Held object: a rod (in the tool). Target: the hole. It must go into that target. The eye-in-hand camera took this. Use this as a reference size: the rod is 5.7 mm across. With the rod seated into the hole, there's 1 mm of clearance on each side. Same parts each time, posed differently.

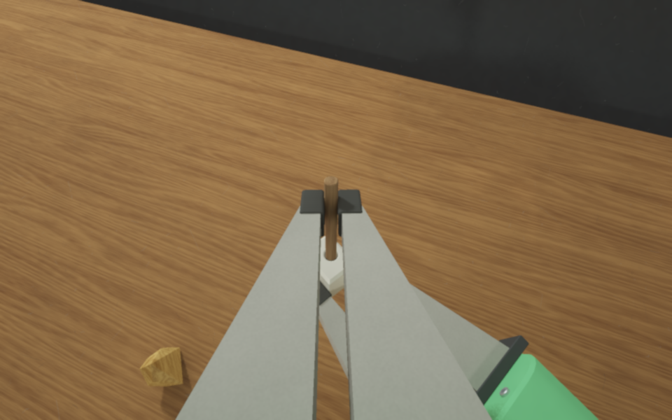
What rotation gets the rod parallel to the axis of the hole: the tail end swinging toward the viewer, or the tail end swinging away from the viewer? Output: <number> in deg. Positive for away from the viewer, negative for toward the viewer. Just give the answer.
-7
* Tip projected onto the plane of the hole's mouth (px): (331, 263)

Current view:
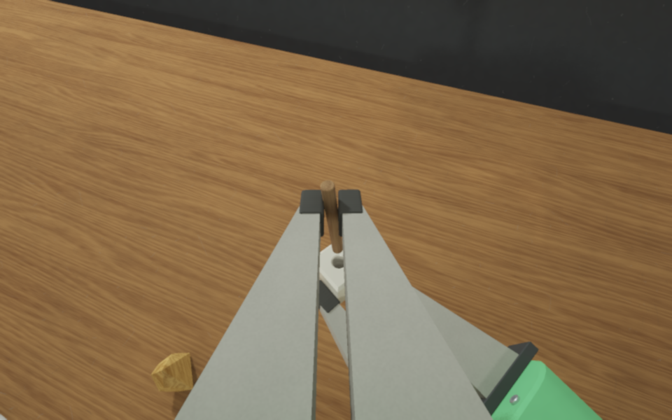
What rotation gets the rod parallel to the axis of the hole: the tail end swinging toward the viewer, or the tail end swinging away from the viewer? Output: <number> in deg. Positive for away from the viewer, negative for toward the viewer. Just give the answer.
0
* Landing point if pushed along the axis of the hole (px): (337, 258)
